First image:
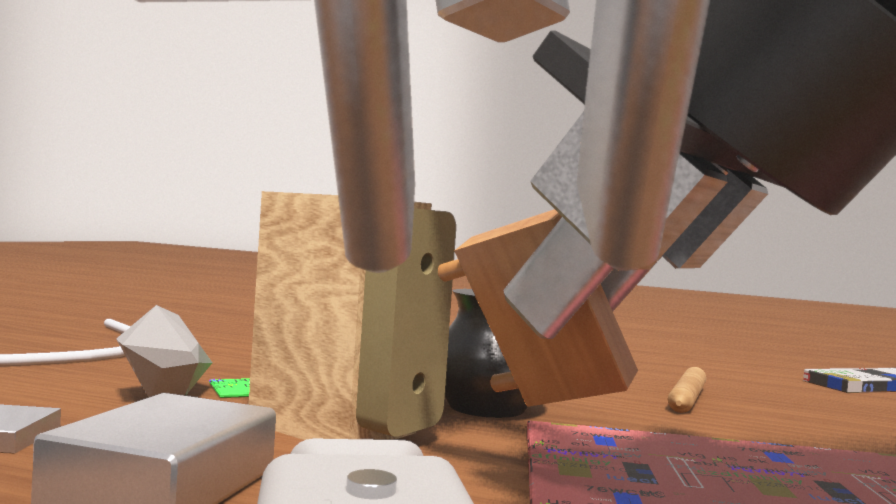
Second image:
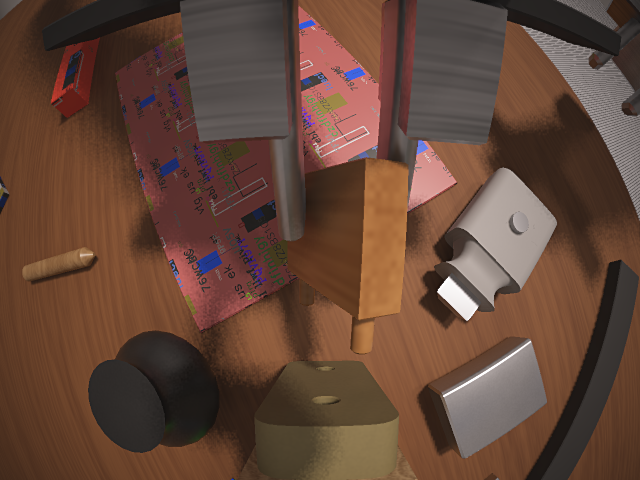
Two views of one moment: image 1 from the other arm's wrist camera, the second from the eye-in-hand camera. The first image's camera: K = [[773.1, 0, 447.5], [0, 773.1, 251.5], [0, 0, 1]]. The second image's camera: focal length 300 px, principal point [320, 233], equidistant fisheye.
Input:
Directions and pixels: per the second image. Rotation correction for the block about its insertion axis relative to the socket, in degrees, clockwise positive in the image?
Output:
+23.3
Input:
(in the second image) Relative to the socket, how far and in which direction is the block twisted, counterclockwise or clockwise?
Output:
It's twisted 23.3° counterclockwise.
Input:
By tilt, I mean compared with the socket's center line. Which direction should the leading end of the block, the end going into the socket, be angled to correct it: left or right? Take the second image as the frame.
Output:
right
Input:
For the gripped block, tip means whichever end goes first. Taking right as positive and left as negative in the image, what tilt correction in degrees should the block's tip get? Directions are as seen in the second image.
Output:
2.5°
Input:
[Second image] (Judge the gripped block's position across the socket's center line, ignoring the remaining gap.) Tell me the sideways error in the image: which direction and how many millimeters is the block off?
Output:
Right, 1.0 mm
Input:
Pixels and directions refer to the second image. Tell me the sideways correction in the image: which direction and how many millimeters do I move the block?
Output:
Left, 1.0 mm
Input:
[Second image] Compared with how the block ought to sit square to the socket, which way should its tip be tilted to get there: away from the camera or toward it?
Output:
Toward it
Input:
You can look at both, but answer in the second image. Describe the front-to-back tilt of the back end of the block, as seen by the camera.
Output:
Leaning toward the camera
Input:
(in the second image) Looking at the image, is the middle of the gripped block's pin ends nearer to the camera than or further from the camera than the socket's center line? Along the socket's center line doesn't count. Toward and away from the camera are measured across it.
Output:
nearer
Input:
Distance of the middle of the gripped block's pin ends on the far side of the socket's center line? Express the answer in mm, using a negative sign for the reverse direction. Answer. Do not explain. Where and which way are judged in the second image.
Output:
-0.7
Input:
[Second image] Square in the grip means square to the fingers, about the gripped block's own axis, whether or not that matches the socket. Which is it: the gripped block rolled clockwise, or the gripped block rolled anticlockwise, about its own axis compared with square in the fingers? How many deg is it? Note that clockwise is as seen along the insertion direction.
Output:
anticlockwise, 23.0°
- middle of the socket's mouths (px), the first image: [423, 323]
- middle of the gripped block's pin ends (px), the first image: [468, 329]
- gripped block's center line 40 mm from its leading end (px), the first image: [593, 298]
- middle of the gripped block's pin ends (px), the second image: [328, 323]
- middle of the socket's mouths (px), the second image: [325, 381]
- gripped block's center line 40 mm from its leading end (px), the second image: [334, 175]
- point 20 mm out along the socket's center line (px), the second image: [325, 311]
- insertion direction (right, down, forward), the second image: [0.01, 0.97, -0.24]
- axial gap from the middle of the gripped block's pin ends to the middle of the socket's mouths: 16.7 mm
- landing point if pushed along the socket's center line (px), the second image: [329, 381]
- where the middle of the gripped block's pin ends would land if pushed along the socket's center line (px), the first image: [421, 321]
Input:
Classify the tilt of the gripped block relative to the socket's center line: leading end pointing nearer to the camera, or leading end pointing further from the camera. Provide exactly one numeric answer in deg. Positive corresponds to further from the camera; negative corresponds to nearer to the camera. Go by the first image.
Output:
5.6
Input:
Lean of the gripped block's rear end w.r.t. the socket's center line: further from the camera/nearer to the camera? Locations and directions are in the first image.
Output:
nearer
